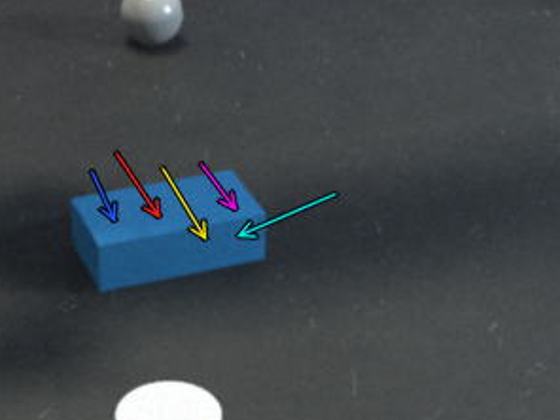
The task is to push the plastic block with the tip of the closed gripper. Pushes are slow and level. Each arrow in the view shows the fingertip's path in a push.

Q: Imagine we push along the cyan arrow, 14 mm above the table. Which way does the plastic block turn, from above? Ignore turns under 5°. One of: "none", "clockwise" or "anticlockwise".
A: clockwise
